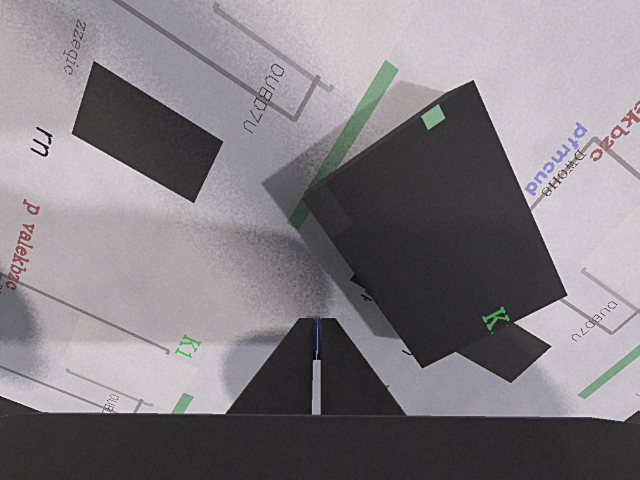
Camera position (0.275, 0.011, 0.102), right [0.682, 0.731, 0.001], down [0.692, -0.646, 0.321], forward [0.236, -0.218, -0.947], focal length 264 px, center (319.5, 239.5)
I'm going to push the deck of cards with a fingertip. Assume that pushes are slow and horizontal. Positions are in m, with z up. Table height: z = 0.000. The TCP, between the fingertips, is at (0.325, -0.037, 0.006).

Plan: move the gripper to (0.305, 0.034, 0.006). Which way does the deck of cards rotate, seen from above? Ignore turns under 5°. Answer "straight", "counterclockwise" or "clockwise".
clockwise
